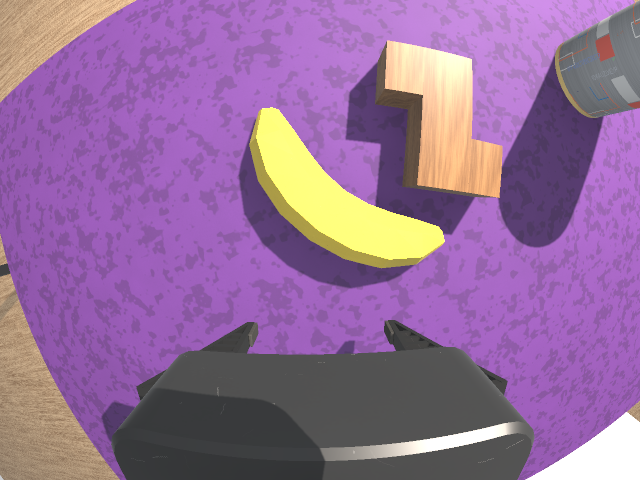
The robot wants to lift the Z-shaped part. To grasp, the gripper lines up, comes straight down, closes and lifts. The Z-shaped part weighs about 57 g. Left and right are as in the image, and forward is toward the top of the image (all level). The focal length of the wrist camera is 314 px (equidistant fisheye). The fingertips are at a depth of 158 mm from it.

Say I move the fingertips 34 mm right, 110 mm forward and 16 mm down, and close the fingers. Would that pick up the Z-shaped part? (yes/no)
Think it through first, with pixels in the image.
Open fingertips: (322, 118) and (439, 123)
Their height above the table: 13 mm
Way in: a finger hits the Z-shaped part at (452, 111).
Answer: no

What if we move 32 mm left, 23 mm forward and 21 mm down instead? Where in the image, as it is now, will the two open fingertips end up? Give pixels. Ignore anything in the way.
(210, 275) and (322, 274)

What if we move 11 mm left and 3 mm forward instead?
(238, 322) and (364, 322)
